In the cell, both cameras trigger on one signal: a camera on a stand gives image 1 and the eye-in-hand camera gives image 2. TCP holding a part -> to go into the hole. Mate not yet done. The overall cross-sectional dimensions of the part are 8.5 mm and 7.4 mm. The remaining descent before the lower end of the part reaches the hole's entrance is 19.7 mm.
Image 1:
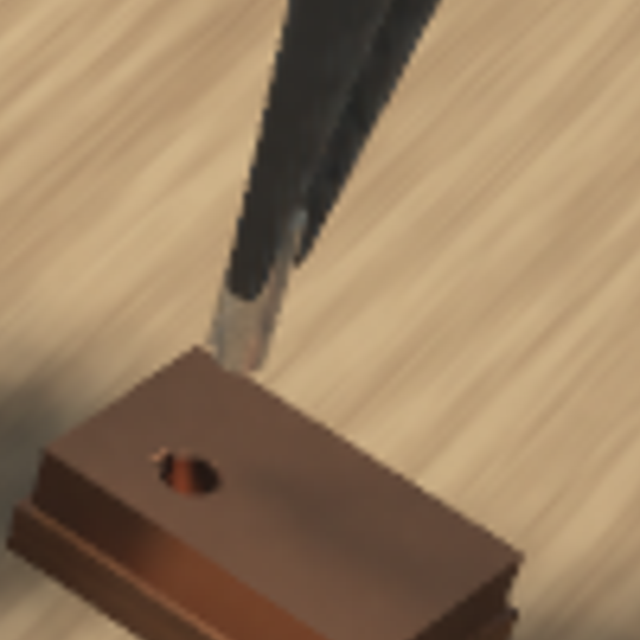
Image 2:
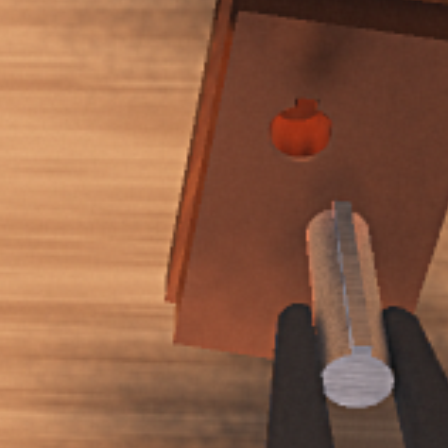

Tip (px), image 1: (239, 355)
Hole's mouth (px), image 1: (191, 473)
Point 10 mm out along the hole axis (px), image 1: (205, 419)
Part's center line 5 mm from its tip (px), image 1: (247, 327)
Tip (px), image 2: (337, 233)
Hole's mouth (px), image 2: (301, 134)
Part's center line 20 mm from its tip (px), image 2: (353, 353)
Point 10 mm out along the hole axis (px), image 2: (305, 178)
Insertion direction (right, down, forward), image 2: [0.09, -0.48, 0.87]
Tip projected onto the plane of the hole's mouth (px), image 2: (325, 141)
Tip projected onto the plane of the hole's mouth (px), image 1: (209, 465)

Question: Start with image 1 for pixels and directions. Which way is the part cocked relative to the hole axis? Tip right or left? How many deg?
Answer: 0 degrees

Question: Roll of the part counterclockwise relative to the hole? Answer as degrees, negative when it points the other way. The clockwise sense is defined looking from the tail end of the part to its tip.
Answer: +6

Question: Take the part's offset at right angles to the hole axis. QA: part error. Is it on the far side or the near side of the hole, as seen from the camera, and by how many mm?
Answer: Far side, 2.7 mm

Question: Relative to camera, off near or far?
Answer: Far

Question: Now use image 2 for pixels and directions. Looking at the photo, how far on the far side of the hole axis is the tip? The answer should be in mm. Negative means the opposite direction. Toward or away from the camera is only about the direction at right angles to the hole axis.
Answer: +1.5

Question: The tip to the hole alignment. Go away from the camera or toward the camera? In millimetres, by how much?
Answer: Toward, 1.5 mm
